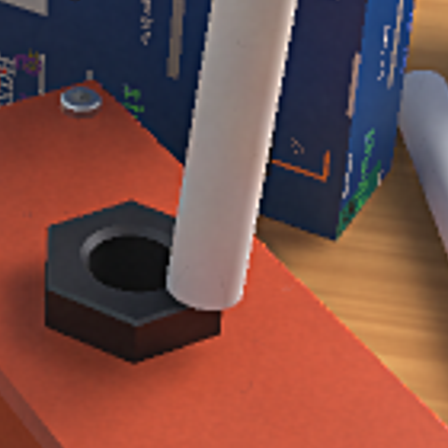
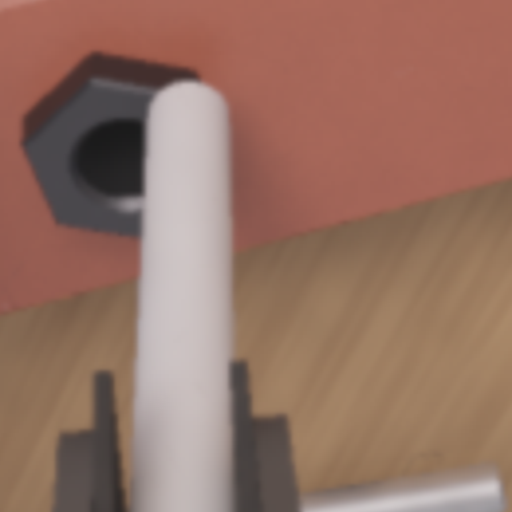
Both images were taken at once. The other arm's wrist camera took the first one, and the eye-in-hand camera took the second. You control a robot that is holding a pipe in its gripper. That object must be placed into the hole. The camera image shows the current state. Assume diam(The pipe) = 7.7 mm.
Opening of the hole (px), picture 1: [133, 257]
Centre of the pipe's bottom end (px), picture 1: [204, 286]
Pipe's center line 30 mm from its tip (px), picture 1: [248, 31]
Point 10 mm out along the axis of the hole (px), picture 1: [139, 179]
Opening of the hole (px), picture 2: [125, 164]
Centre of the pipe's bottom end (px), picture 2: [189, 118]
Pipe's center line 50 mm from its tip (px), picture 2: [184, 445]
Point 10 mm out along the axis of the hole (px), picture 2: [125, 226]
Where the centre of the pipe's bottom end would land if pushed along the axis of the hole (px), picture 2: [189, 115]
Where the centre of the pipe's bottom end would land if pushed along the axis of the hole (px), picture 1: [203, 290]
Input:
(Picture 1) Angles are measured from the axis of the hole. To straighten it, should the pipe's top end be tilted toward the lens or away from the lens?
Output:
Toward the lens, 3 degrees.
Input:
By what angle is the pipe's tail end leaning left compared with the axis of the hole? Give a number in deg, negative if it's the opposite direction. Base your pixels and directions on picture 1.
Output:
-4
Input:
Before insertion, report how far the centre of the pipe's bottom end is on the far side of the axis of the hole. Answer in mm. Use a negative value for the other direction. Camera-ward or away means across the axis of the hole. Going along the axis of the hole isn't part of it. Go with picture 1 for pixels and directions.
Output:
-4
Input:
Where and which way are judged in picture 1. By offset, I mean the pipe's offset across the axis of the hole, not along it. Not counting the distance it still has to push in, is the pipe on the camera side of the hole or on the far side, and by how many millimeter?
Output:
On the camera side, 4 mm.
